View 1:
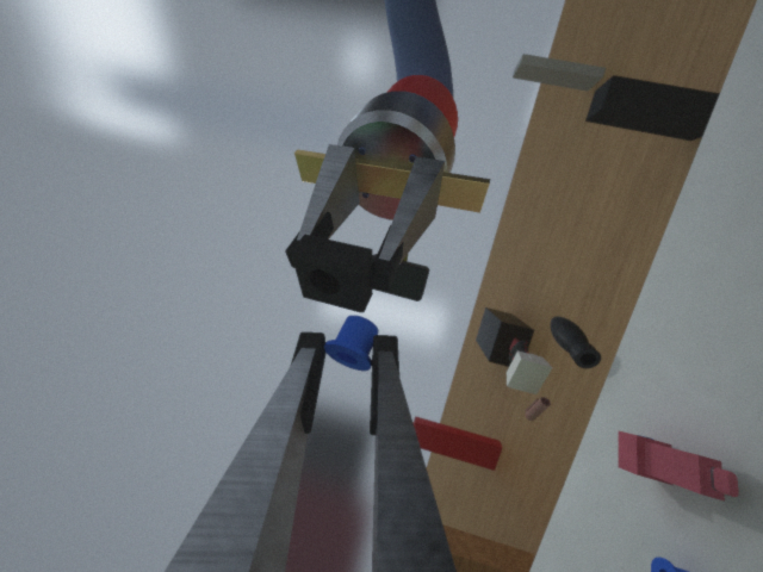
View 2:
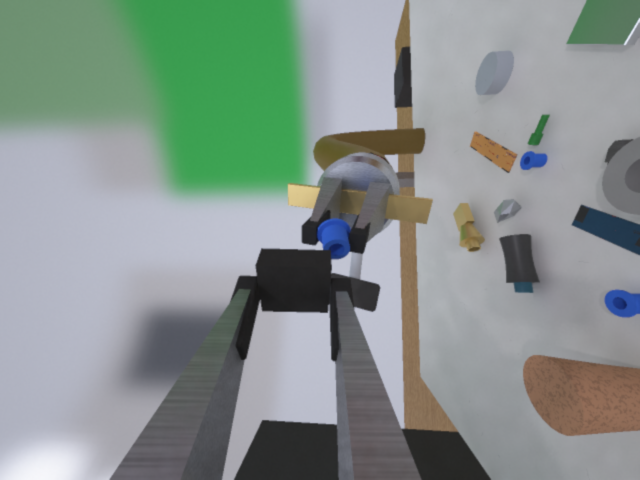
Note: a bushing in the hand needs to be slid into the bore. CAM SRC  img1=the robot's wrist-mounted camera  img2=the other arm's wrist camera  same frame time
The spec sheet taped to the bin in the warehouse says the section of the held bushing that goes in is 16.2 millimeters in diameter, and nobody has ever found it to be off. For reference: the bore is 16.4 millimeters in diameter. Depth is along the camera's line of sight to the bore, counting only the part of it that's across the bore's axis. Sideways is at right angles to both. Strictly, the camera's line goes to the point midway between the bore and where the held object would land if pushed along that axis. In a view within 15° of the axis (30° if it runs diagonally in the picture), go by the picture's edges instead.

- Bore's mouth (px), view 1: (323, 284)
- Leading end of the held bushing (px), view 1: (362, 325)
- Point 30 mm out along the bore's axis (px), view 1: (291, 333)
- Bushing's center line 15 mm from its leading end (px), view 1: (348, 354)
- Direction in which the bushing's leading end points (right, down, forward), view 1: [0.35, -0.74, 0.57]
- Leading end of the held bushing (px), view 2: (336, 249)
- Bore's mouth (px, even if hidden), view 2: (292, 270)
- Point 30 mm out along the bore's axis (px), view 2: (296, 241)
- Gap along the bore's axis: 12.4 mm
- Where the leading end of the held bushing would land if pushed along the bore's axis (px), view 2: (338, 263)
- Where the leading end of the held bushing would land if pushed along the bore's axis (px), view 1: (371, 305)
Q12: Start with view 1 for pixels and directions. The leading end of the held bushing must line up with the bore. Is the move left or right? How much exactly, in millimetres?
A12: Left, 25.5 mm
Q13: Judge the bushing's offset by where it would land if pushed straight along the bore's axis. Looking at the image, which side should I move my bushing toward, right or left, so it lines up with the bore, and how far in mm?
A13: Left, 25.5 mm
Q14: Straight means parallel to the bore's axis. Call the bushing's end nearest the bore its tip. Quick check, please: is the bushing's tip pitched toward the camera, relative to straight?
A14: Yes
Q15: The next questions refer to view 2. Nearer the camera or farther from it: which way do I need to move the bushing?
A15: Farther from it.
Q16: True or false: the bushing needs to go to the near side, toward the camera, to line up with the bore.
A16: False
